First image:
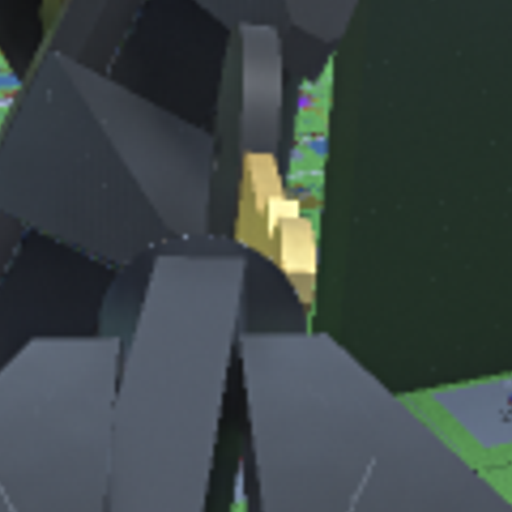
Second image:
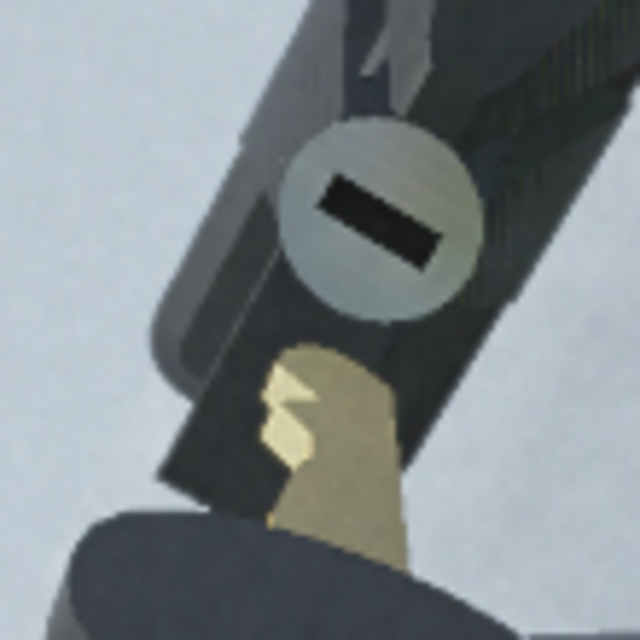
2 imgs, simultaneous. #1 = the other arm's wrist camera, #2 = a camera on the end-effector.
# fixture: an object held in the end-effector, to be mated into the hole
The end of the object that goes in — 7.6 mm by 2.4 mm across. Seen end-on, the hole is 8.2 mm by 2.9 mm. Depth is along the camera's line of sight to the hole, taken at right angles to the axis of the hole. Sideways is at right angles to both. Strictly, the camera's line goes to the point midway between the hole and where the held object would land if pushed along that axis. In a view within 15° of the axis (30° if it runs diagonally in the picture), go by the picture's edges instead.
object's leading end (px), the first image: (297, 286)
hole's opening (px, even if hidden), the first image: (203, 333)
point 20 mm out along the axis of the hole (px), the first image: (225, 223)
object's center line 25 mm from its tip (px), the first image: (263, 215)
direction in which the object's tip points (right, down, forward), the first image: [0.09, 0.34, -0.94]
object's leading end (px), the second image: (325, 369)
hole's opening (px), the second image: (379, 221)
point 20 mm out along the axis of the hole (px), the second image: (319, 330)
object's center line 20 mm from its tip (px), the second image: (330, 483)
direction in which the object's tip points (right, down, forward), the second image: [-0.06, -0.48, 0.88]
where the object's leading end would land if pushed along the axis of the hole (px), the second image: (359, 304)
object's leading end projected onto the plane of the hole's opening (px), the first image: (290, 356)
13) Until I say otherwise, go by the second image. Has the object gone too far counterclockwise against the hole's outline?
Yes
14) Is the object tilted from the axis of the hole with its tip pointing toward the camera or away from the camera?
away
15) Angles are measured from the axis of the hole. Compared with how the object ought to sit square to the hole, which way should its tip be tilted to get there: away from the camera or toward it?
Toward it
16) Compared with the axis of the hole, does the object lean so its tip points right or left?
left
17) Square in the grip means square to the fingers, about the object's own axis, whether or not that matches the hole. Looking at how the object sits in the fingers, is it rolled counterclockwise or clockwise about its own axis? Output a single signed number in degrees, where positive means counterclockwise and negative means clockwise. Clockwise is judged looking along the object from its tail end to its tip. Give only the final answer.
-23
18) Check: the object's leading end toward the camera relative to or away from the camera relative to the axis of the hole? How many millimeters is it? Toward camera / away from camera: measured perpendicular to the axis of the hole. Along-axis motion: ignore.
away, 5.7 mm
